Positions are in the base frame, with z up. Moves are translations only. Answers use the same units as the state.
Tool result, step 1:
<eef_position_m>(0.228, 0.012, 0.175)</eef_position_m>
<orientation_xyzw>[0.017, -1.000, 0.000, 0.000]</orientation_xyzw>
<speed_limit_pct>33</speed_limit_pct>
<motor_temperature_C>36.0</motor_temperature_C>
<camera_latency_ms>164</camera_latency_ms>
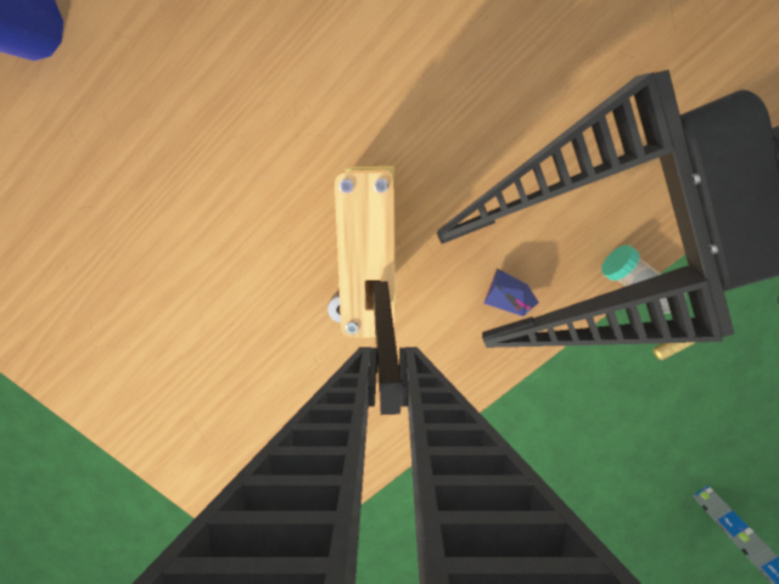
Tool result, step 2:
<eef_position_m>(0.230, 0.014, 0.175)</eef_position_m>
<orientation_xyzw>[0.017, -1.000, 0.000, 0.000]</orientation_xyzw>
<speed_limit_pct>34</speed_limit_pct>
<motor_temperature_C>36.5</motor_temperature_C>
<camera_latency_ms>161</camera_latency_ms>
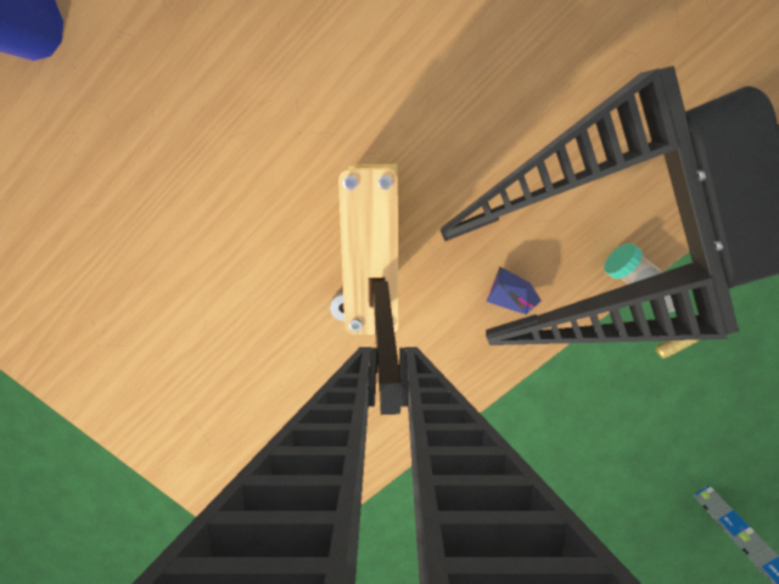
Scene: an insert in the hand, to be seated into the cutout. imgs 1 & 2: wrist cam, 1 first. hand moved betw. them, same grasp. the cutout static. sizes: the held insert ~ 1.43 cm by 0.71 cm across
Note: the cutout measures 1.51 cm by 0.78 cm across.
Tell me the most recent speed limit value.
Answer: 34%
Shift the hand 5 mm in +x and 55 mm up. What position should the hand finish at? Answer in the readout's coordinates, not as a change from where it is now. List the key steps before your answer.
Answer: Now at (0.230, 0.014, 0.175)
Move by (0.005, 0.000, 0.055)
x: 0.230 + 0.005 = 0.235
y: 0.014 + 0.000 = 0.014
z: 0.175 + 0.055 = 0.230
Final answer: (0.235, 0.014, 0.230)
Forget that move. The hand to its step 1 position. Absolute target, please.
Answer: (0.228, 0.012, 0.175)
